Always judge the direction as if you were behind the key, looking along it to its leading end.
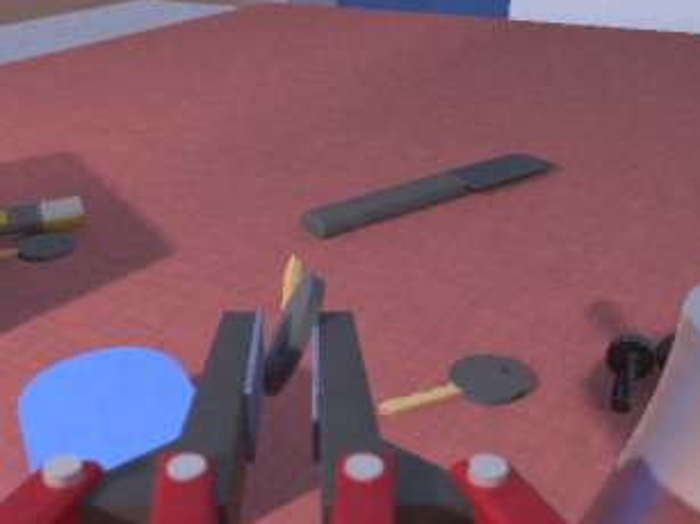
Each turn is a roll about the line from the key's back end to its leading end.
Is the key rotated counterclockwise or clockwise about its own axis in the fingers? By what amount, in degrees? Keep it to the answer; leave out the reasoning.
Clockwise, 27°
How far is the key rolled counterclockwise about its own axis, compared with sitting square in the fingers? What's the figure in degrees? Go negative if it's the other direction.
-27
